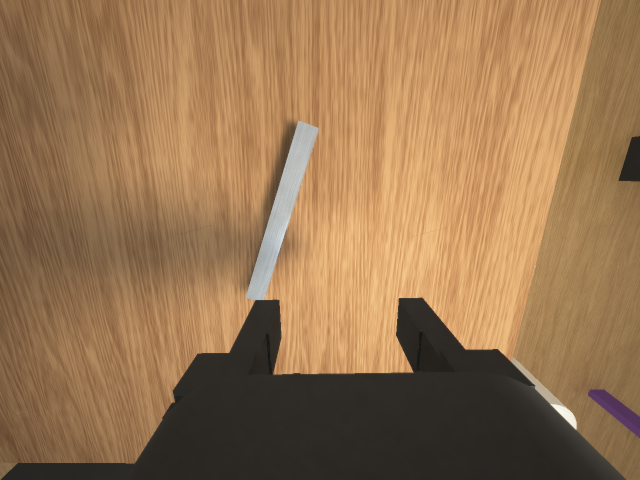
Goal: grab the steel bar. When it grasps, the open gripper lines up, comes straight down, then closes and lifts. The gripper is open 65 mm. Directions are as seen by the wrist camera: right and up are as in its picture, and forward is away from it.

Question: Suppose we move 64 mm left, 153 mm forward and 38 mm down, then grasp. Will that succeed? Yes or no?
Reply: No

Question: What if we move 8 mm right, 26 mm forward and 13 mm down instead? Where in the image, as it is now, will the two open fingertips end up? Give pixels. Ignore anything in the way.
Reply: (299, 326) and (397, 325)

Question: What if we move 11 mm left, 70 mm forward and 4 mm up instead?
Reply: (280, 287) and (358, 286)

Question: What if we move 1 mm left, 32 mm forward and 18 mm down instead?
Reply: (286, 330) and (381, 329)

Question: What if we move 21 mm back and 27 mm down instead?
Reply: (273, 389) and (410, 387)
